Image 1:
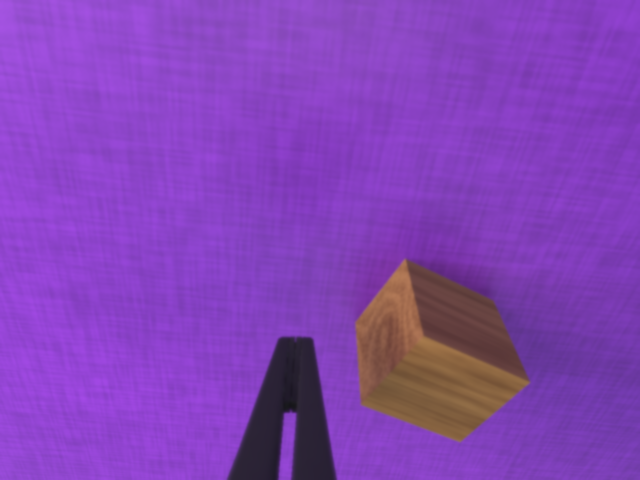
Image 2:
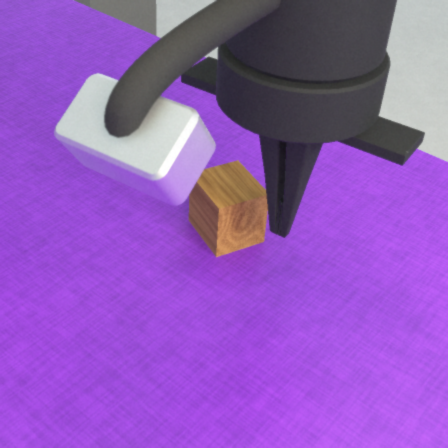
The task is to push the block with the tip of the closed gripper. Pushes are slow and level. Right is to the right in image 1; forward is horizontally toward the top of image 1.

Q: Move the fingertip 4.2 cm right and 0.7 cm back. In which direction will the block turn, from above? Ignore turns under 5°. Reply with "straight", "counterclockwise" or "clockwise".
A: clockwise

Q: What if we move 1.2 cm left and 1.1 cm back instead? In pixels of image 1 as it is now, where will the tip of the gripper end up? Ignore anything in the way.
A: (257, 366)
